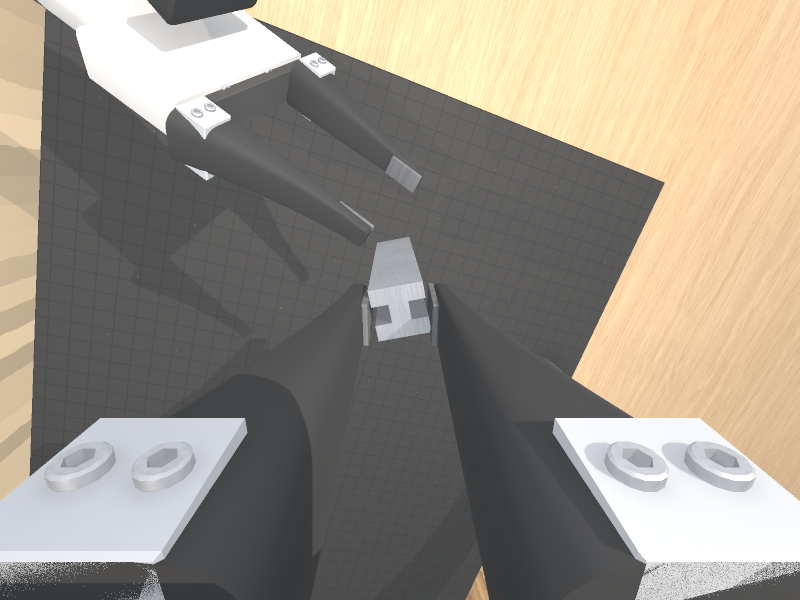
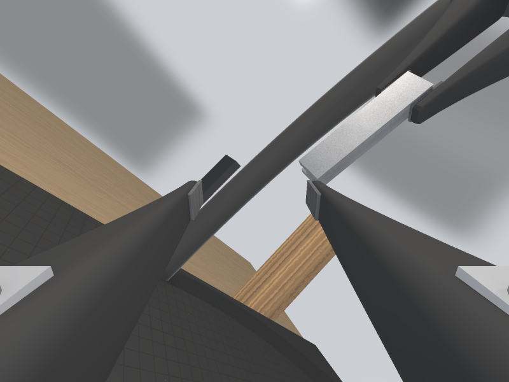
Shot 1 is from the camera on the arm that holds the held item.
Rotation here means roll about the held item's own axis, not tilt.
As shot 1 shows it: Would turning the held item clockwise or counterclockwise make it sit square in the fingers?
Clockwise
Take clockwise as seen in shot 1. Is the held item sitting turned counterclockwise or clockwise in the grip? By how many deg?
10° counterclockwise
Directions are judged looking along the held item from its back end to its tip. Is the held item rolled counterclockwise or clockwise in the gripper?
Counterclockwise
